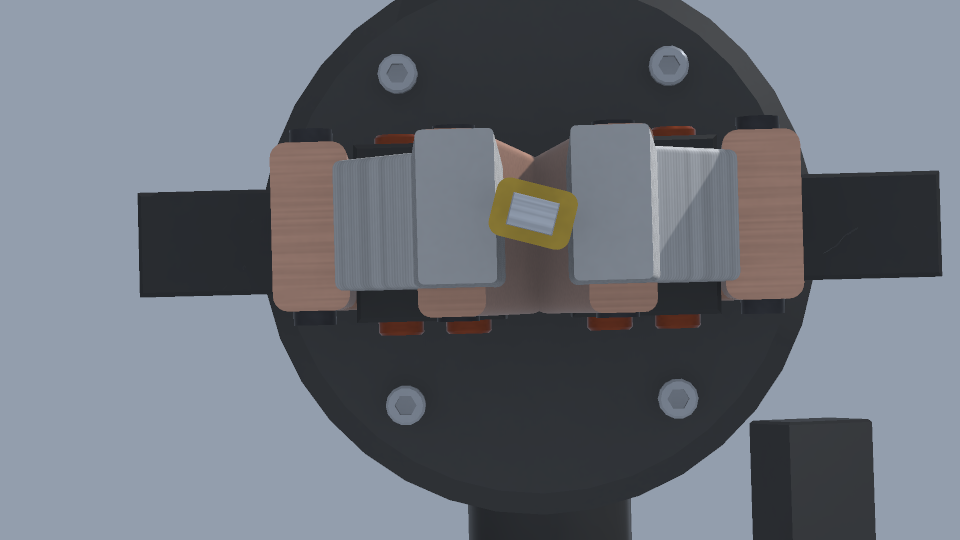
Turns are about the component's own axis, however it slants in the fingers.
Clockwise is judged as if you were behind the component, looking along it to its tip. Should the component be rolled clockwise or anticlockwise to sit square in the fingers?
Clockwise
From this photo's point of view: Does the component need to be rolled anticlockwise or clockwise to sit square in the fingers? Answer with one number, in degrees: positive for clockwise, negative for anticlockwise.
-15.6
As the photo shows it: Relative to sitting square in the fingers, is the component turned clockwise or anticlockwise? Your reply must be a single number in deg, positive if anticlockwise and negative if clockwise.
-15.6
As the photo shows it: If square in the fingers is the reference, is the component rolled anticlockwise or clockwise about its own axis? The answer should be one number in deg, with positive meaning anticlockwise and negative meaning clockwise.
-15.6
